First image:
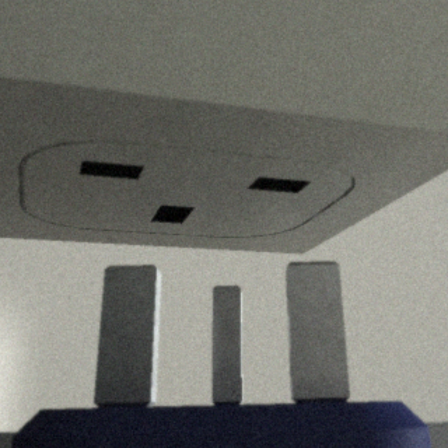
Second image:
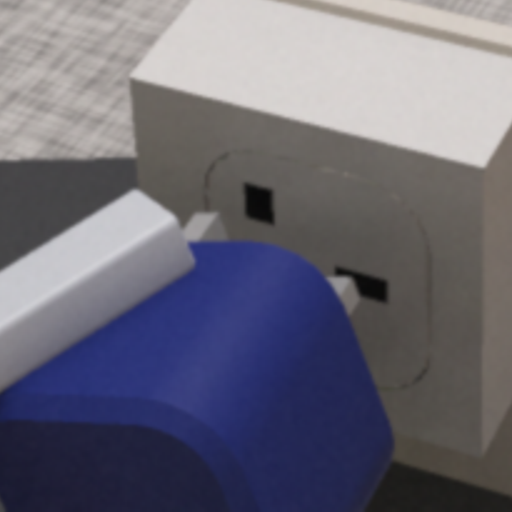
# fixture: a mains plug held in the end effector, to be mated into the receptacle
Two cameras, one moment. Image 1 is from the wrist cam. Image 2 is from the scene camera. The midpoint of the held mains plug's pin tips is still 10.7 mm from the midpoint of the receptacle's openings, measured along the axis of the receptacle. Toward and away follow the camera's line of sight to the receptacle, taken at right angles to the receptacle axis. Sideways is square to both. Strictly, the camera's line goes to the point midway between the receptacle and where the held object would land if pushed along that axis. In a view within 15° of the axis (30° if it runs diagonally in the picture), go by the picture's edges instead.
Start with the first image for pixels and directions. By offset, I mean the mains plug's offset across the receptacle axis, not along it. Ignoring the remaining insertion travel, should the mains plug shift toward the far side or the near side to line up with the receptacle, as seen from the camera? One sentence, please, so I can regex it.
It should shift toward the near side.
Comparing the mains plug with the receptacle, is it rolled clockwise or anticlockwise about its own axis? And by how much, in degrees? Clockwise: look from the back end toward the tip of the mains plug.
18 deg anticlockwise
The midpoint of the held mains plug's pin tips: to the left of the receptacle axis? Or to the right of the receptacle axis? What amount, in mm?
6.1 mm right
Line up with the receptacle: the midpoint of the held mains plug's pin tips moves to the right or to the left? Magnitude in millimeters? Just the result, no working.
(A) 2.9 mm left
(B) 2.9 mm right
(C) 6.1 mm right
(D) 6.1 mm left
D
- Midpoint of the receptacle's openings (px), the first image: (182, 200)
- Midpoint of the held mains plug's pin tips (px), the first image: (225, 280)
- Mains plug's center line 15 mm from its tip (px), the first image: (226, 400)
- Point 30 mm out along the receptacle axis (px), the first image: (175, 440)
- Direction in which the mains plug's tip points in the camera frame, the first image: [-0.02, -0.90, 0.43]
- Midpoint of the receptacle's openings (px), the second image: (317, 272)
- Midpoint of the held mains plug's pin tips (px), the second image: (291, 285)
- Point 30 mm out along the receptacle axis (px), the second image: (233, 399)
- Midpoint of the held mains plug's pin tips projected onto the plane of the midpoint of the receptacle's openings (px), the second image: (320, 242)
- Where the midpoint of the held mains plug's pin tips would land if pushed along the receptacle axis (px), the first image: (225, 205)
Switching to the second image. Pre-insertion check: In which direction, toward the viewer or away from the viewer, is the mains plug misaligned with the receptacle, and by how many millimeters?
Toward the viewer, 6.2 mm
